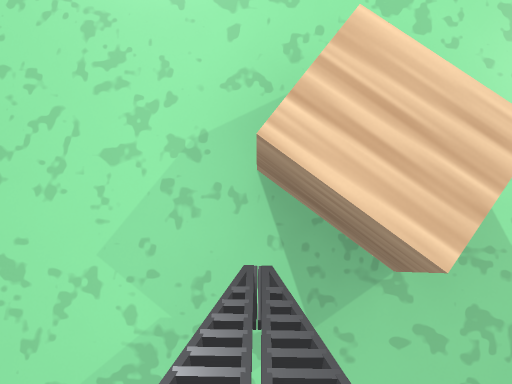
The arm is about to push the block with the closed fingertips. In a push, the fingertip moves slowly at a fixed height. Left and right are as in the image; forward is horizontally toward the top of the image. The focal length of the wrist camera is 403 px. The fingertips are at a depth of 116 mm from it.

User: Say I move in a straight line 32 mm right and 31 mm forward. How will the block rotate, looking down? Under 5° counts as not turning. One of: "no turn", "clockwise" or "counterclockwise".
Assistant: no turn
